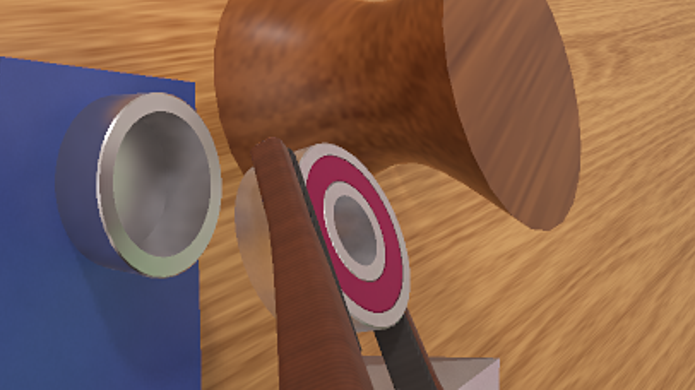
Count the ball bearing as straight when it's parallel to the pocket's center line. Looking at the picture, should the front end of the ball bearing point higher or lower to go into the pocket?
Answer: higher

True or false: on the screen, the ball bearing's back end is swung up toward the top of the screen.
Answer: True

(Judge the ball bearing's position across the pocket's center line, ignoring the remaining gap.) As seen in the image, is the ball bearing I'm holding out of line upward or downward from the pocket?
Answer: downward

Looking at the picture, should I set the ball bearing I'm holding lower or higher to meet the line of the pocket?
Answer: higher
